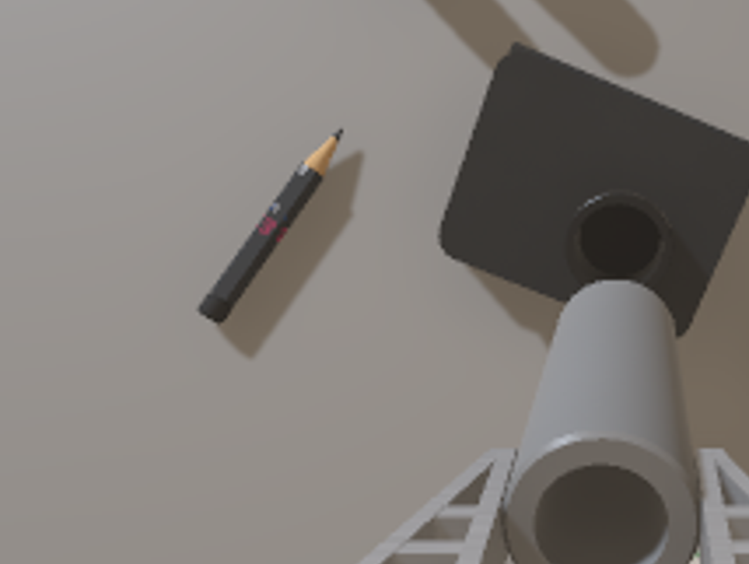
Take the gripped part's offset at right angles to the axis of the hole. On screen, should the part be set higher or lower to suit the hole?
higher
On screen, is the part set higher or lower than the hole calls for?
lower
